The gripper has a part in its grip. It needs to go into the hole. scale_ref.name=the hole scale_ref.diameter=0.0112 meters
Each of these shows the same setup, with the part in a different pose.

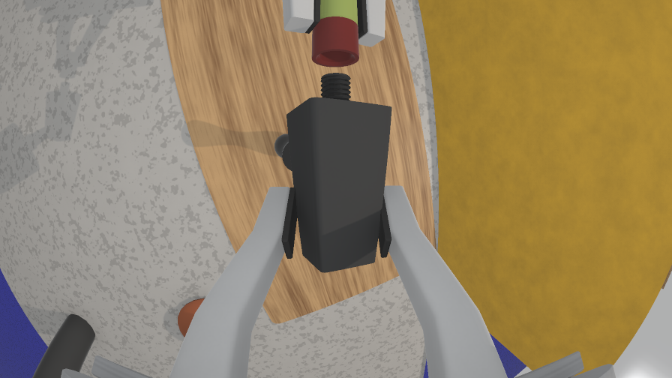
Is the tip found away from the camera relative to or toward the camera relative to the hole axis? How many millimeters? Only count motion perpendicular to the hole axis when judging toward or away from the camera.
0.0 mm
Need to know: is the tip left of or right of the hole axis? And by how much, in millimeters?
0.0 mm
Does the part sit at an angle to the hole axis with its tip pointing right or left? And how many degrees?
0°
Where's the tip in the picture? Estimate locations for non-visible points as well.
(335, 77)
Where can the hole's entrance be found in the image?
(335, 58)
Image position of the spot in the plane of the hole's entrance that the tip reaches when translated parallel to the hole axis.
(335, 58)

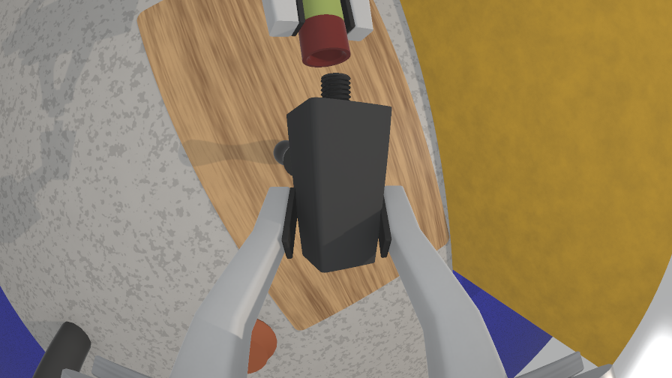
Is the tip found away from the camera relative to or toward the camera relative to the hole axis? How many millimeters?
away, 3.0 mm
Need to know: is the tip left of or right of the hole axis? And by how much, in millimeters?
right, 1.9 mm
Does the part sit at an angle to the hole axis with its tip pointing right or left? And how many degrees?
right, 8°
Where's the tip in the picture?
(335, 77)
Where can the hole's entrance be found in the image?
(326, 58)
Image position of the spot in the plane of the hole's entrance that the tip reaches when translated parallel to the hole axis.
(332, 60)

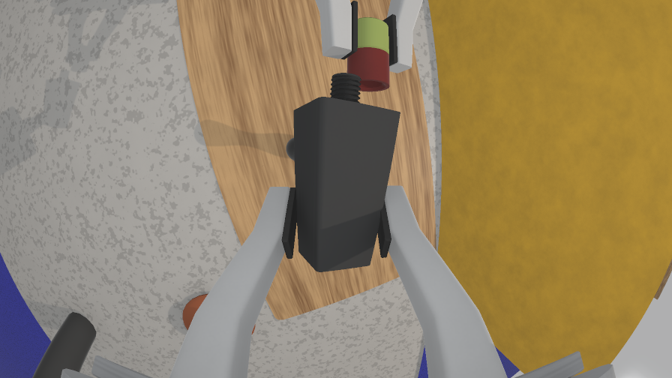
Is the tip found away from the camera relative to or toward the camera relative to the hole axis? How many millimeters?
toward, 11.6 mm
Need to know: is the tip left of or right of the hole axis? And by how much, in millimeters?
left, 7.6 mm
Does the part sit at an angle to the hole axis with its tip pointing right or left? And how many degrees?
right, 3°
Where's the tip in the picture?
(346, 77)
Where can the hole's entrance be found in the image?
(368, 86)
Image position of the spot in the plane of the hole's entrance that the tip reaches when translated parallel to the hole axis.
(346, 75)

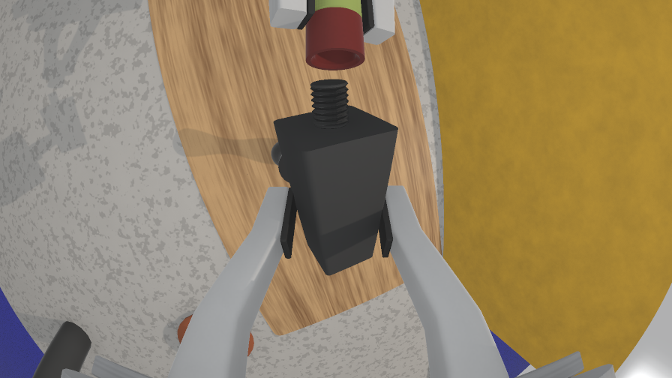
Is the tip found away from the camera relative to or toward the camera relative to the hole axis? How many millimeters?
toward, 1.6 mm
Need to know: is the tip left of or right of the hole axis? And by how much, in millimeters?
left, 1.9 mm
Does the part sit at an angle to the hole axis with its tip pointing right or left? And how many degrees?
left, 1°
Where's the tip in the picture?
(328, 82)
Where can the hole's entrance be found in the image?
(335, 60)
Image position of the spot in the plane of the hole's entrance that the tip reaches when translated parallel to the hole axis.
(328, 58)

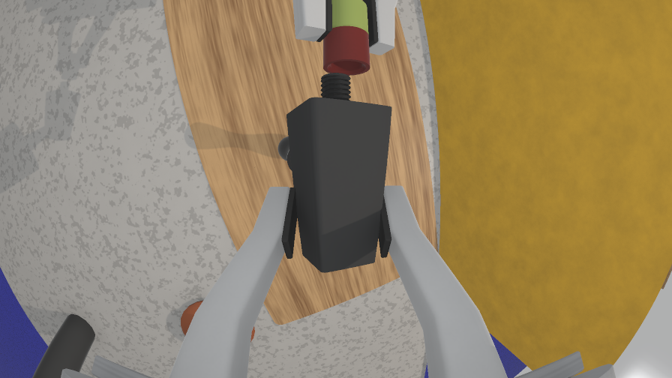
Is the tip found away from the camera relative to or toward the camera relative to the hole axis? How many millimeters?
toward, 1.7 mm
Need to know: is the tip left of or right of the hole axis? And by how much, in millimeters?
left, 3.7 mm
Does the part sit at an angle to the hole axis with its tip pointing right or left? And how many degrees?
0°
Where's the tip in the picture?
(335, 77)
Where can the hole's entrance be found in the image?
(346, 68)
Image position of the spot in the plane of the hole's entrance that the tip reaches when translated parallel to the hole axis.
(335, 66)

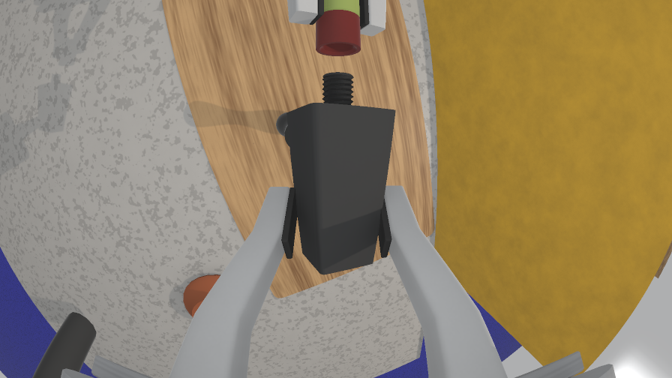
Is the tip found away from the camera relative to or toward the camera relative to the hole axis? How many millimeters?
toward, 8.3 mm
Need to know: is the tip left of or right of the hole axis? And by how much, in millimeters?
left, 0.2 mm
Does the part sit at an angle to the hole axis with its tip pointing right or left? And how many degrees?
right, 1°
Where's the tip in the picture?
(338, 75)
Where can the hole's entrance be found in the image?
(338, 49)
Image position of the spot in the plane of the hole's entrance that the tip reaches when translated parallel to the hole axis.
(337, 41)

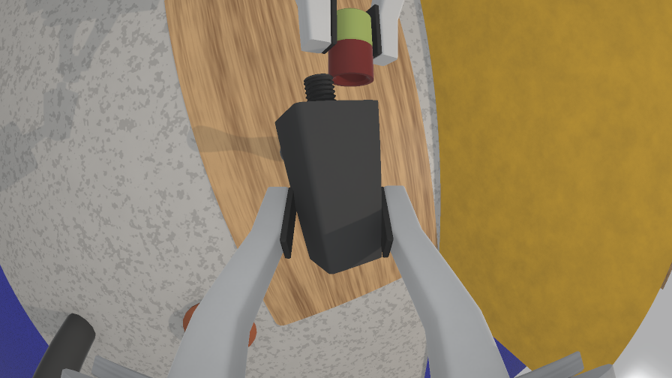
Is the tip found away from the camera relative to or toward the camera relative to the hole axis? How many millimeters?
toward, 5.1 mm
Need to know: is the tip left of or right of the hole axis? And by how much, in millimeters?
left, 11.1 mm
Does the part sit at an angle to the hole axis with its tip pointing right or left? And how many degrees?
left, 8°
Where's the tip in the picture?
(318, 78)
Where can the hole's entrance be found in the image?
(351, 80)
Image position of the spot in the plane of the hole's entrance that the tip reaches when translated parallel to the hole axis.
(318, 75)

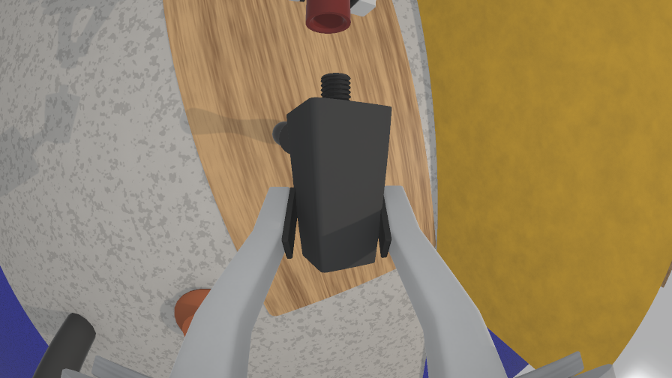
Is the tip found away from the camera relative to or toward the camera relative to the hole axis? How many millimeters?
toward, 0.1 mm
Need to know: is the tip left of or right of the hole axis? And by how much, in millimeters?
right, 2.4 mm
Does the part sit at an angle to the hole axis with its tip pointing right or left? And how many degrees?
0°
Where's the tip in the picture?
(335, 77)
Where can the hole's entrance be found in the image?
(328, 23)
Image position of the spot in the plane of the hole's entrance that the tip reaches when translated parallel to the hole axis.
(335, 23)
